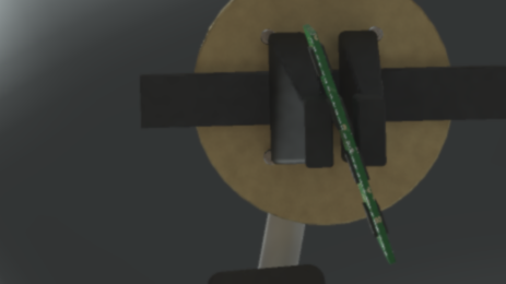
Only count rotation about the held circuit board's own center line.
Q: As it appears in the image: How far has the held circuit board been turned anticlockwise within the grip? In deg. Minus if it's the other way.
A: 18
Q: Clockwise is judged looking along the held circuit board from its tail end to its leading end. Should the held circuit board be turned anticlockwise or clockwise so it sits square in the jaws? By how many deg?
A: 18° anticlockwise
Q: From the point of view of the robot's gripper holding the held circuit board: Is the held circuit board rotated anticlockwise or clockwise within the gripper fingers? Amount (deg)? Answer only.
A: 18° clockwise
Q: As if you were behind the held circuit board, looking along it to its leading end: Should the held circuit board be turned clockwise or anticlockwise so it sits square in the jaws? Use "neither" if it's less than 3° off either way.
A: Anticlockwise
